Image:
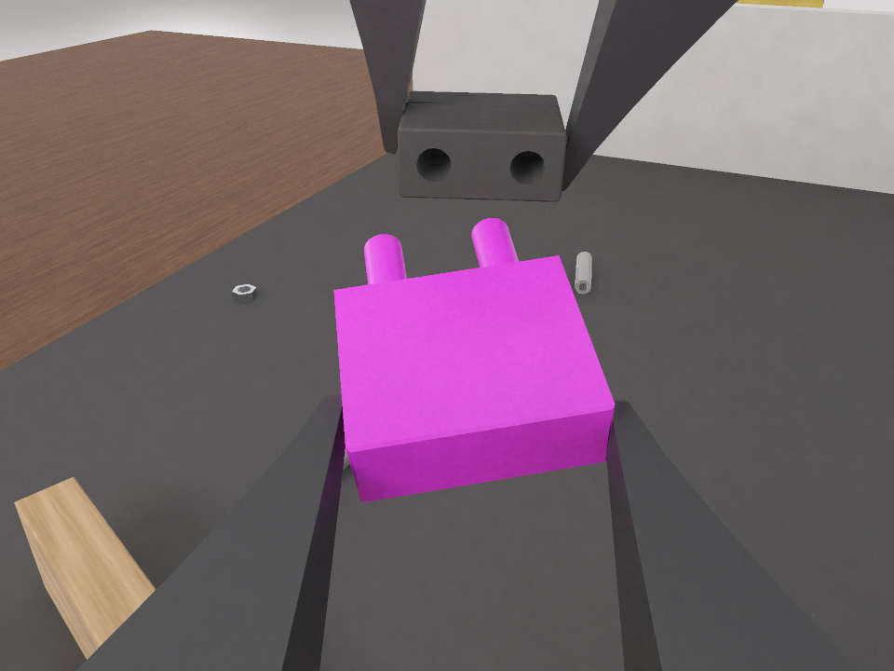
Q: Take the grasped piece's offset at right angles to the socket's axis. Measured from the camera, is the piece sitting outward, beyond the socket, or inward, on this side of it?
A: Outward
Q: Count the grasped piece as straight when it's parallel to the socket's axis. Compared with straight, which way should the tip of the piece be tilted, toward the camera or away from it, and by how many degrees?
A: Away from the camera, 13.1°
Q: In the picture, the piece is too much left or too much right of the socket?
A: Too much left
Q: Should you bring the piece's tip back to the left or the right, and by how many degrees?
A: The right, 11.5°
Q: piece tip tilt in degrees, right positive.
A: -11.5
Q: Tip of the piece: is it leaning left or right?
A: Left.
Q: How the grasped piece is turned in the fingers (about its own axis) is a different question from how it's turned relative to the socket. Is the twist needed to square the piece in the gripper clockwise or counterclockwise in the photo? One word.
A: clockwise
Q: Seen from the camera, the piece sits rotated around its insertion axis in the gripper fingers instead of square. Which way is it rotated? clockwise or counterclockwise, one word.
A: counterclockwise
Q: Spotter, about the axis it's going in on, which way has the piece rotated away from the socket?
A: Counterclockwise
